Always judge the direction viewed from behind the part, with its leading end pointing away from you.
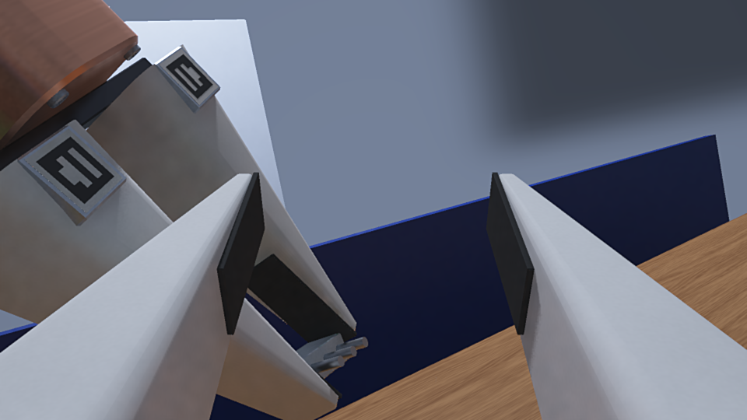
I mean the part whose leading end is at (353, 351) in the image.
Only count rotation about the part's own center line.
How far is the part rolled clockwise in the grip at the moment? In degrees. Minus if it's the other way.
-26
